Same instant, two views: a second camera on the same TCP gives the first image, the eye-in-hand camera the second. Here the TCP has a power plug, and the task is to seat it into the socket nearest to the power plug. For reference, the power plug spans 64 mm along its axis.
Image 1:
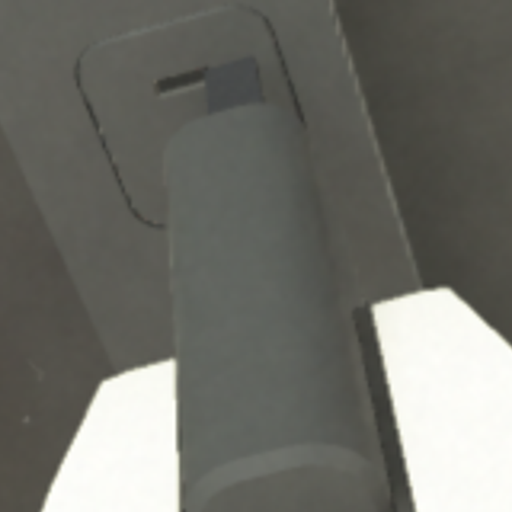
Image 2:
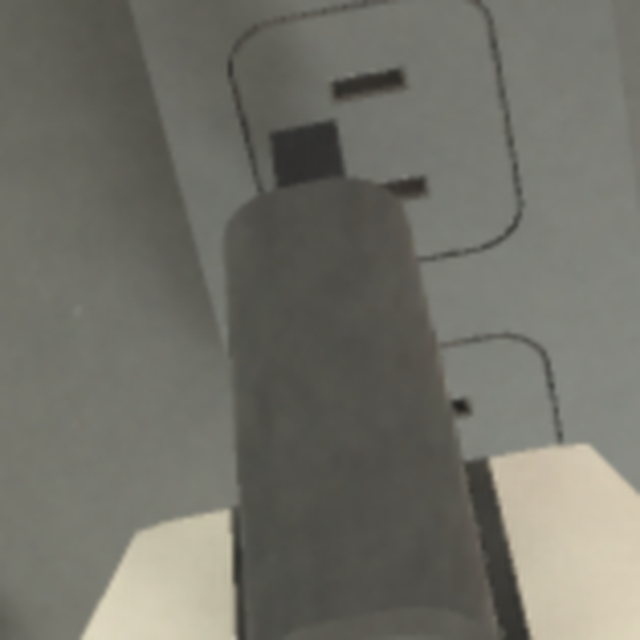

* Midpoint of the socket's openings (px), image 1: (199, 122)
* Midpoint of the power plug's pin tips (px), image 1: (246, 106)
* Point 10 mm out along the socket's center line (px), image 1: (204, 174)
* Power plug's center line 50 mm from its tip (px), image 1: (296, 446)
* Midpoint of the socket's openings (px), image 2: (379, 139)
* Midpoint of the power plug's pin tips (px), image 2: (317, 183)
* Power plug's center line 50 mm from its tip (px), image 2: (381, 614)
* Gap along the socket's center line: 2.2 mm
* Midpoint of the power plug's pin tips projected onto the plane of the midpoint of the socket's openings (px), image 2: (315, 169)
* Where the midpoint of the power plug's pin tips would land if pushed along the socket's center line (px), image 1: (244, 95)
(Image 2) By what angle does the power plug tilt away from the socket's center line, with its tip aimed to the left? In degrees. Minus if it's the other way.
0
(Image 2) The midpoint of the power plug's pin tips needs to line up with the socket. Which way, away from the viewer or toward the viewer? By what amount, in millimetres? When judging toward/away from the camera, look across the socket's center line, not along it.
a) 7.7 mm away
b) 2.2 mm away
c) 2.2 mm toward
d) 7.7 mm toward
c
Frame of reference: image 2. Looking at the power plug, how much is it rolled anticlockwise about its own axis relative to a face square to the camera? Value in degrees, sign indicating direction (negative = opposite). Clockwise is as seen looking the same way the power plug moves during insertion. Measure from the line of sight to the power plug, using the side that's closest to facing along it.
5
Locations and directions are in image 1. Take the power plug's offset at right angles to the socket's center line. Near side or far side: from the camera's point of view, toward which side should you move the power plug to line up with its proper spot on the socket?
Far side
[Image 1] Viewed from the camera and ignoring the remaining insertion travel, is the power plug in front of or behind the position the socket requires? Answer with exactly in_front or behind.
in_front
